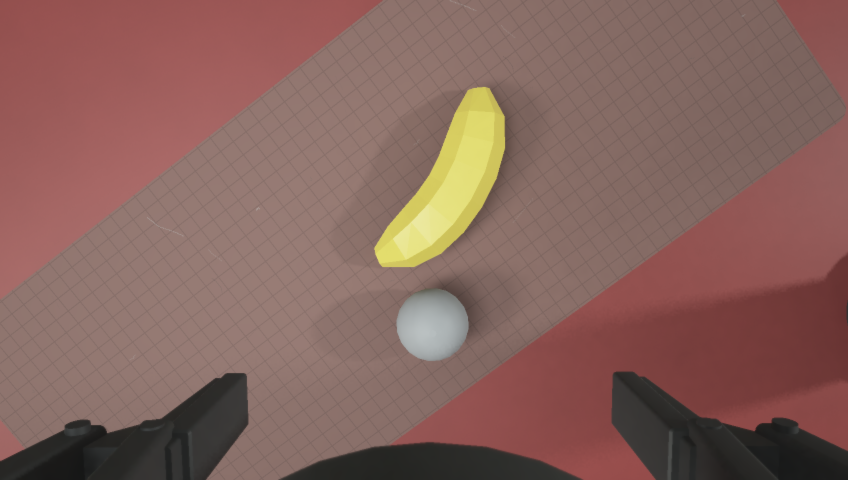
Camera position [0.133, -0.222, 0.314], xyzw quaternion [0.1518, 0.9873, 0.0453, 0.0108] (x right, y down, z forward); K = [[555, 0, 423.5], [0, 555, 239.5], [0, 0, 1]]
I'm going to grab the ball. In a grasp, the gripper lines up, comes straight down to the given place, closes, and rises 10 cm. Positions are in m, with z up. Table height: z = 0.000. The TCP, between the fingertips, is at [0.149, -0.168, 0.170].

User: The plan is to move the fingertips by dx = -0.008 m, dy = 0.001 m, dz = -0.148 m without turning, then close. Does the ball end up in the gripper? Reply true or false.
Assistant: false

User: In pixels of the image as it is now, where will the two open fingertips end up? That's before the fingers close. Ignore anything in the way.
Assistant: [352, 291] and [534, 290]
